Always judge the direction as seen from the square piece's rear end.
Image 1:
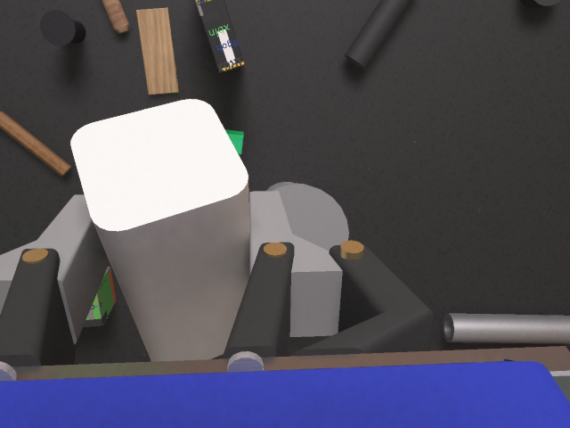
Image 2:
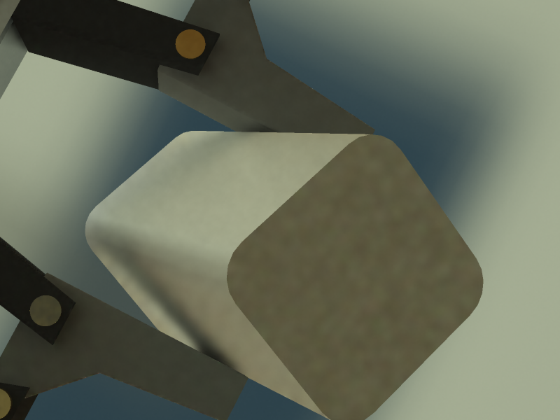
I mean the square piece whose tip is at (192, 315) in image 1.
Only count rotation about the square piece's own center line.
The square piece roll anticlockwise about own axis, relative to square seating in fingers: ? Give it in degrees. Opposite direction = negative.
21
